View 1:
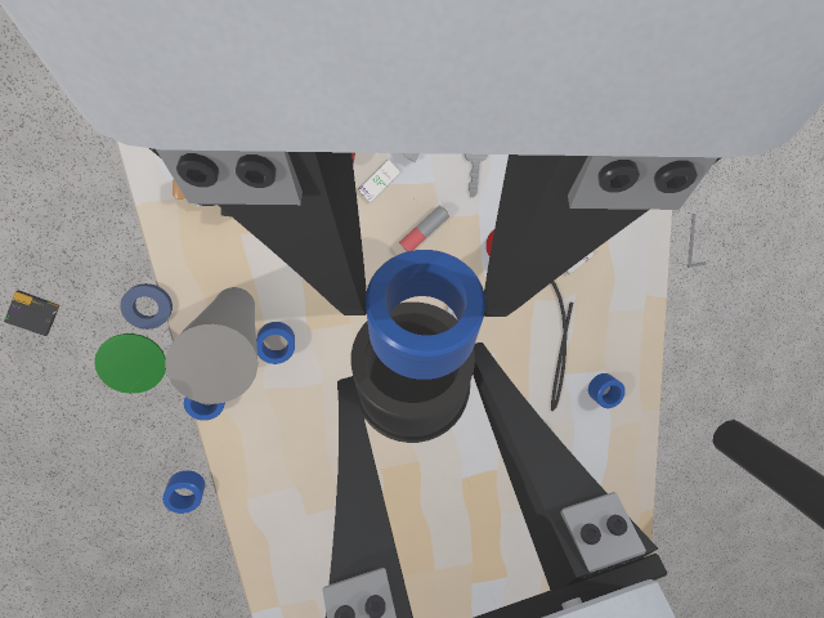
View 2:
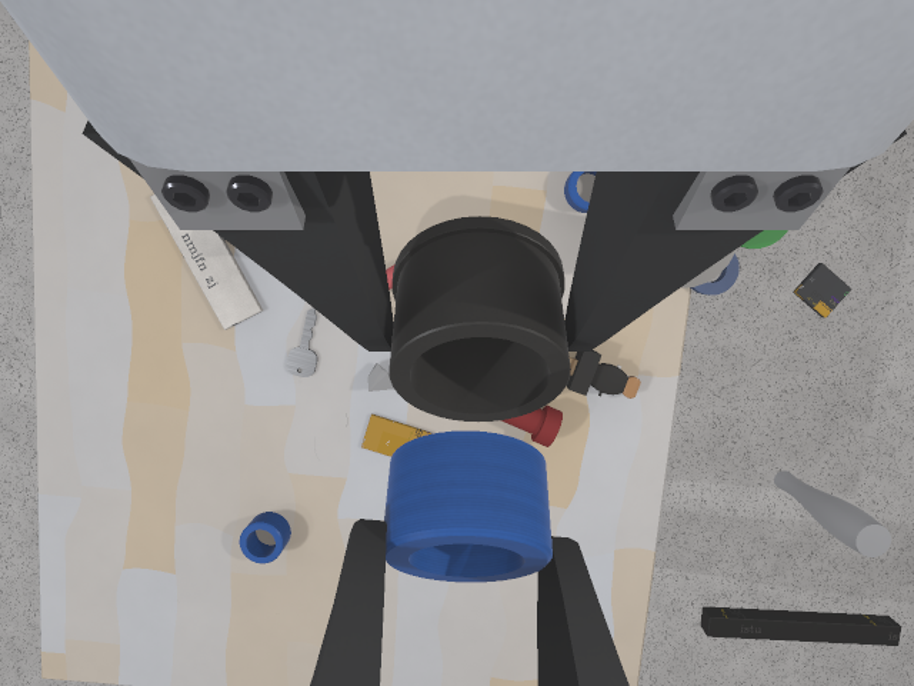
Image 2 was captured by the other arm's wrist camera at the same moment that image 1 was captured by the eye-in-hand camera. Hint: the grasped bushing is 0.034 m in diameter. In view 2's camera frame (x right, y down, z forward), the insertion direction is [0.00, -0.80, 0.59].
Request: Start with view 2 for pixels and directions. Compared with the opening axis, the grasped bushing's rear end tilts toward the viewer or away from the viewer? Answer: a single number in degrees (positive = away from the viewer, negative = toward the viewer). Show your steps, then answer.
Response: If it were straight, the grasped bushing would be seen about 66° from end-on
It's seen about 66° from end-on
Its rear end leans 66 - 66 = 0°
Answer: 0

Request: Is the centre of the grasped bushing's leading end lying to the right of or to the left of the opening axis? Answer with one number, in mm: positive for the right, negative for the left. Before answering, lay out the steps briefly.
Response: Leading end at (468, 467), opening at (479, 379)
Gap along the axis ≈ 23.3 mm
Pushed straight in, it lands at (467, 377)
Its miss has a component of 11.8 px to the left
Scale that way ≈ 4.09 px/mm
Offset = 11.8 / 4.09 = 2.9 mm
Answer: -2.9

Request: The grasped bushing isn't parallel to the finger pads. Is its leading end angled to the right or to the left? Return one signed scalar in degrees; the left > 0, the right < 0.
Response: -1
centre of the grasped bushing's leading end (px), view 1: (422, 328)
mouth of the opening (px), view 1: (412, 356)
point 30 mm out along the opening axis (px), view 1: (413, 319)
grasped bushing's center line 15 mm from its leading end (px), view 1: (425, 306)
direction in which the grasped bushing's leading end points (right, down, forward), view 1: [-0.04, 0.45, 0.89]
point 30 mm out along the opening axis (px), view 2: (481, 498)
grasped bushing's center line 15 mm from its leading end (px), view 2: (466, 536)
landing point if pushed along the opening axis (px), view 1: (421, 355)
